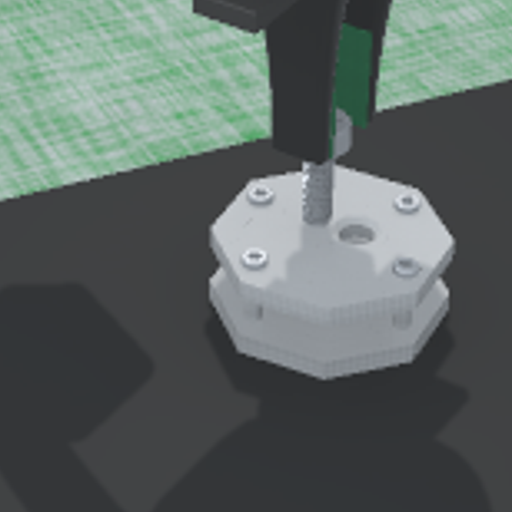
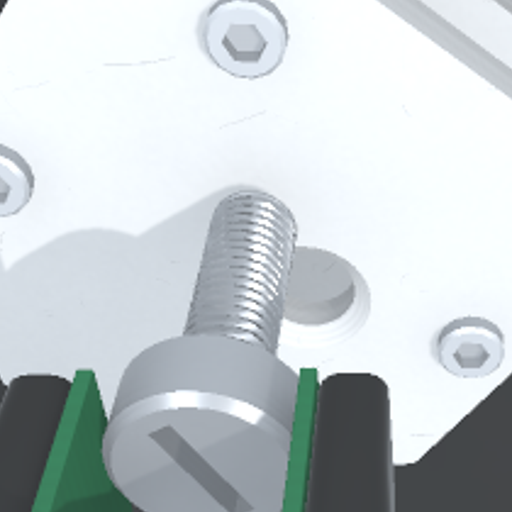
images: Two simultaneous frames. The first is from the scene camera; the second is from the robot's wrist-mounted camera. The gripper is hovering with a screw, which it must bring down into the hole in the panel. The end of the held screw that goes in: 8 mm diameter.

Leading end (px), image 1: (316, 218)
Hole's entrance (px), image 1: (357, 229)
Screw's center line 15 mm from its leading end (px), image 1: (319, 172)
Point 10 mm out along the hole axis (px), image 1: (358, 198)
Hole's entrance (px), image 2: (306, 299)
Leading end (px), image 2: (255, 224)
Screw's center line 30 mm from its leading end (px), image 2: (206, 457)
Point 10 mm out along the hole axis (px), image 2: (298, 365)
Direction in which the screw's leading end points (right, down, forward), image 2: [0.01, -0.72, 0.69]
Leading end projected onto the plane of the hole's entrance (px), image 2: (257, 213)
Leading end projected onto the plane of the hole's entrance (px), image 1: (316, 224)
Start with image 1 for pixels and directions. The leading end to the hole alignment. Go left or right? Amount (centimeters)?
Right, 1.07 cm
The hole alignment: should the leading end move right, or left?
Right
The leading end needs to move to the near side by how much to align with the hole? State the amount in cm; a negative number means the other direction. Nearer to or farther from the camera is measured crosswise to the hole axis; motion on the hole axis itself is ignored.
+0.17
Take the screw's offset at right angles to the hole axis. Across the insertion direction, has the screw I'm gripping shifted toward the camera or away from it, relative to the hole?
It has shifted away from the camera.
